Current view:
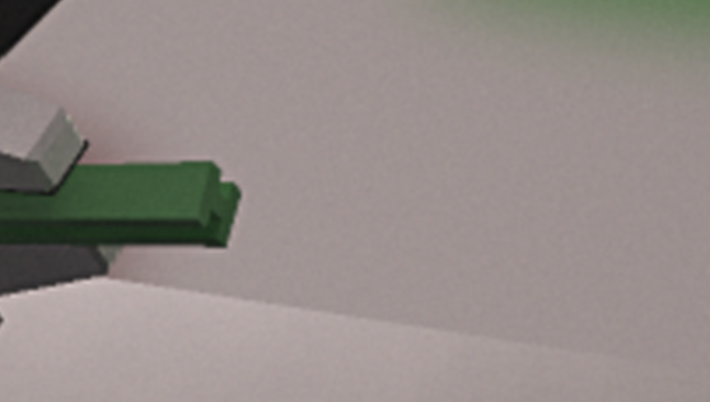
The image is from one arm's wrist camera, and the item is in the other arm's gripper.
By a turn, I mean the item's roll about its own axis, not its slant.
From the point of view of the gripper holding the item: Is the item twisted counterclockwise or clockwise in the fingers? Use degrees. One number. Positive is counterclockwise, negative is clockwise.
-14
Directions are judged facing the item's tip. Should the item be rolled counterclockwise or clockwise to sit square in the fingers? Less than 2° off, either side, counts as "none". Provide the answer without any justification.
clockwise
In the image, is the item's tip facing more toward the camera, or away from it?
toward
